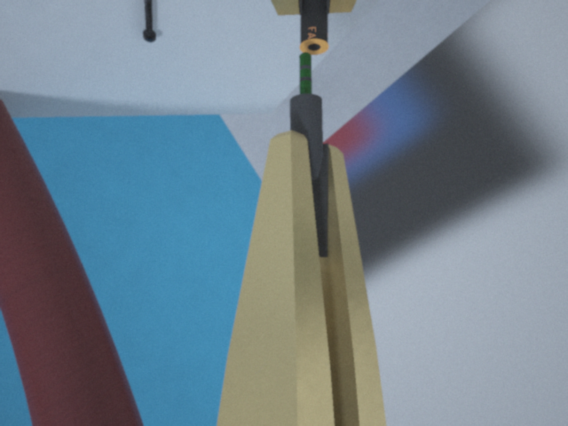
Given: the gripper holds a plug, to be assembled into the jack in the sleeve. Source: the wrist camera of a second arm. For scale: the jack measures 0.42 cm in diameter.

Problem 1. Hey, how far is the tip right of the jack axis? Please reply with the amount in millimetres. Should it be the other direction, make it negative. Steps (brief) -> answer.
Tip at [305, 54], jack at [314, 47]
Gap along the axis ≈ 8.0 mm
Pushed straight in, it lands at [305, 28]
Its miss has a component of 8.7 px left
Scale that way ≈ 3.27 px/mm
Offset = 8.7 / 3.27 = 2.7 mm
=> -2.7
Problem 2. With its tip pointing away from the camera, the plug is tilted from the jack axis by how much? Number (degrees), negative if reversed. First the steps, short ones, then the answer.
If it were straight, the plug would be seen about 61° from end-on
It's seen about 60° from end-on
Its tail end leans 61 - 60 = 1° closer to the camera, so its tip points farther from the camera
=> 1
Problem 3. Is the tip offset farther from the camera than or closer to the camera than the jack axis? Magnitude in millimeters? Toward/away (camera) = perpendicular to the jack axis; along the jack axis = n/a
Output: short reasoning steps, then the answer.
Tip at [305, 54], jack at [314, 47]
Gap along the axis ≈ 8.0 mm
Pushed straight in, it lands at [305, 28]
Its miss has a component of 19.1 px closer to the camera
Scale that way ≈ 1.88 px/mm
Offset = 19.1 / 1.88 = 10.2 mm
=> Closer, 10.2 mm
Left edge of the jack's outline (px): [307, 47]
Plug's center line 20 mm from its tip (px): [306, 120]
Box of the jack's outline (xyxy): [307, 43, 320, 50]
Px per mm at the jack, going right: 3.1
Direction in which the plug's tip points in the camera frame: [-0.01, -0.99, 0.11]
